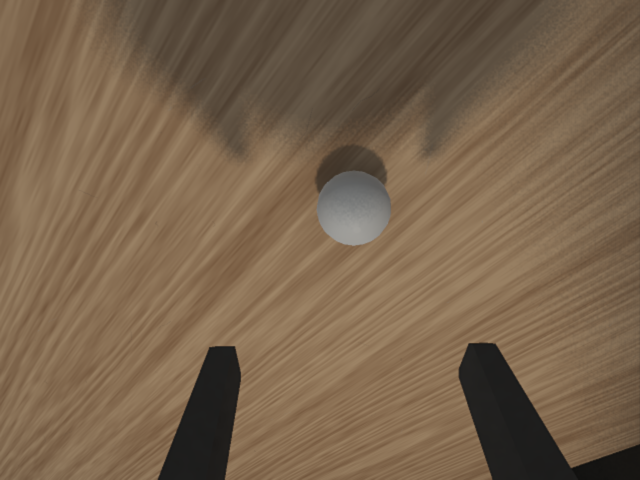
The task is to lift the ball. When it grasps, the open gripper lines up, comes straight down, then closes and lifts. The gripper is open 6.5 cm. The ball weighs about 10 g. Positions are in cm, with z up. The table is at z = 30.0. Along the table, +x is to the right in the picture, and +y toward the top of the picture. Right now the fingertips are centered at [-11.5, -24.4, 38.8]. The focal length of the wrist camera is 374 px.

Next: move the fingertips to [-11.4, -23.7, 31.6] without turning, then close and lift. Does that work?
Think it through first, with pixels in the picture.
Open fingertips: [264, 203] and [415, 202]
Their height above the table: 1.6 cm
Way in: clear.
The fingers overlap it by 1.6 cm from their tips.
Width at the pads: 3.1 cm
Once gripped, the pads press on it head-on.
Weight: about 10 g
Center of mass: [353, 208], 0.3 cm horizontally from the middle of where it's gripped
The pads can hold that.
Answer: Yes
